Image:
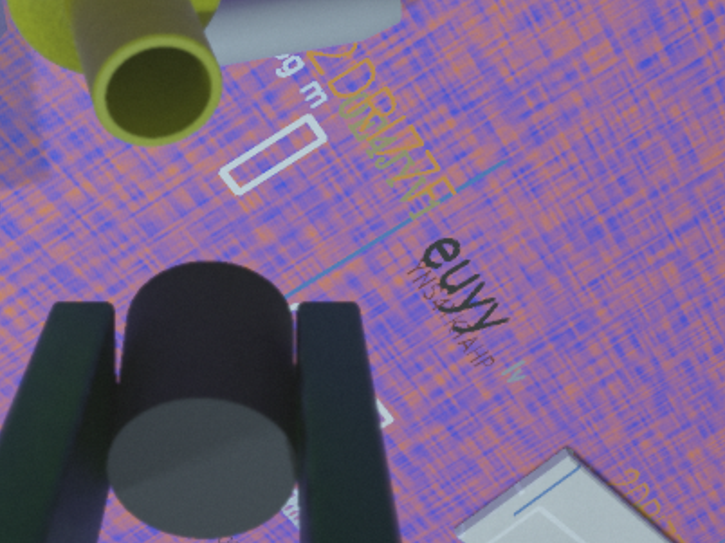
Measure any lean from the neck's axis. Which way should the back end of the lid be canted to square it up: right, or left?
It should be canted right.
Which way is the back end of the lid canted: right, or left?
It's canted left.
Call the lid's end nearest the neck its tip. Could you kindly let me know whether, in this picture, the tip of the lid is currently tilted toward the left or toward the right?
The tip is tilted toward the right.
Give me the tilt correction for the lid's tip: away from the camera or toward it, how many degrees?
Toward the camera, 7°
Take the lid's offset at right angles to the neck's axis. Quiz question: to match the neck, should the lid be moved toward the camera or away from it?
Toward it
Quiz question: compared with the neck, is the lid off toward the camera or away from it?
Away from it
